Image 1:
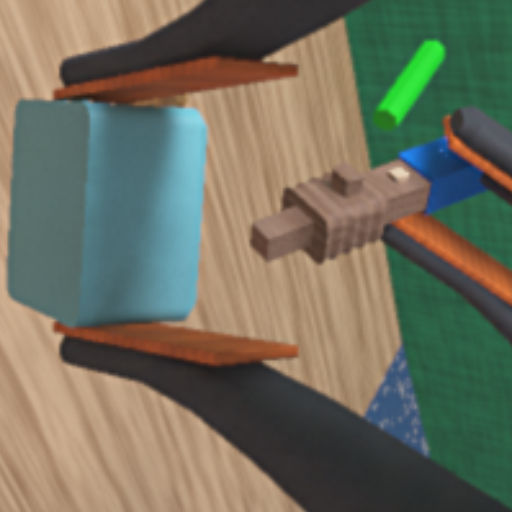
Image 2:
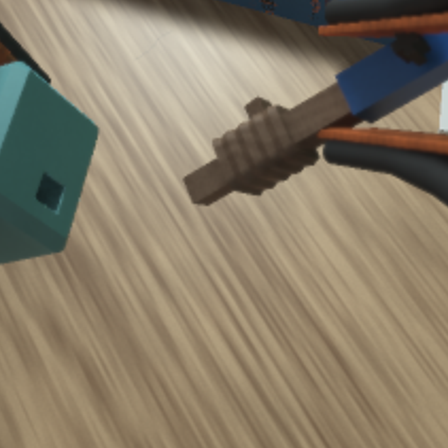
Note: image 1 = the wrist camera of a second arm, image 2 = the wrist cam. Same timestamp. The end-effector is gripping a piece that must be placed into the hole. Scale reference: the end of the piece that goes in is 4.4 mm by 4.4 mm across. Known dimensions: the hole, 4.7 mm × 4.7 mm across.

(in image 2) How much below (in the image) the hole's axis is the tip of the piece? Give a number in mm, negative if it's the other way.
5.0
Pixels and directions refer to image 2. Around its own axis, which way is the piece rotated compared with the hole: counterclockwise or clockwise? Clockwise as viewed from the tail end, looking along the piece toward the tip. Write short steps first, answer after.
Across its tip, its midline runs from [189, 179] to [200, 205]
Matched to the hole, that would run from [193, 181] to [196, 203]
So it's rolled about 27° counterclockwise
So: Counterclockwise
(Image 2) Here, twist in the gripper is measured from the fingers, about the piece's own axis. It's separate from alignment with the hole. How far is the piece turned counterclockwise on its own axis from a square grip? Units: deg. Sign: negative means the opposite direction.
-13
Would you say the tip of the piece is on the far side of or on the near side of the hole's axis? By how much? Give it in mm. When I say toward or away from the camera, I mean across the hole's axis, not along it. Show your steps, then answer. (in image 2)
Image 2: tip at [194, 192], hole at [50, 192]
Image 1: tip at [258, 242], hole at [150, 248]
Let g be the gap along the axis, d the offset away from image 2's camera, and s the offset downward in image 2
s ≈ 5.0 mm
In image 2 it looks 20.1 mm out along the axis: 0.74 g + 0.68 d - 0.02 s = 20.1
In image 1 it looks 15.6 mm out along the axis: 0.86 g - 0.34 d - 0.37 s = 15.6
Solving: g = 22.4 mm, d = 5.3 mm
So: 5.3 mm to the far side
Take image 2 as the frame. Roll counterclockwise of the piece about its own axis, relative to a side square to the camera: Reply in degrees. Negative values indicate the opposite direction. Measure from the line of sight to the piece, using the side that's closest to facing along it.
-19
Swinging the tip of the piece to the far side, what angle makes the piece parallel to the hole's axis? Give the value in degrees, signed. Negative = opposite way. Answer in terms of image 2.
10
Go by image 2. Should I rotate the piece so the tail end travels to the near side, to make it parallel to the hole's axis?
Yes
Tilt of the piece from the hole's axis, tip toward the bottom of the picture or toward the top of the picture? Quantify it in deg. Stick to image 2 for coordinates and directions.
16° down
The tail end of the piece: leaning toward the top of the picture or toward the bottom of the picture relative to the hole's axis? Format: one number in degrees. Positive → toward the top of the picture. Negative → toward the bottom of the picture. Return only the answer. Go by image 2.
16
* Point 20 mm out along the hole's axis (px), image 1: [277, 246]
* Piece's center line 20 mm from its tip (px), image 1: [368, 200]
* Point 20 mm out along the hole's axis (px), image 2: [153, 167]
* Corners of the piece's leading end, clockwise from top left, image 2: [182, 178], [196, 181], [207, 206], [192, 204]
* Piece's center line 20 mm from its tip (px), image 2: [304, 128]
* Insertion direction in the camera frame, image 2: [-0.89, 0.23, 0.40]
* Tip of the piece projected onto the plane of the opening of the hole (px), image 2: [81, 217]
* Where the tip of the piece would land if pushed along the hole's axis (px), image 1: [122, 244]
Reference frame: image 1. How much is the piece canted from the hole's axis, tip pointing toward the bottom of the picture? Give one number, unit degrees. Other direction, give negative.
18
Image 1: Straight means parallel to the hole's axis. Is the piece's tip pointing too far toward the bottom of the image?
Yes
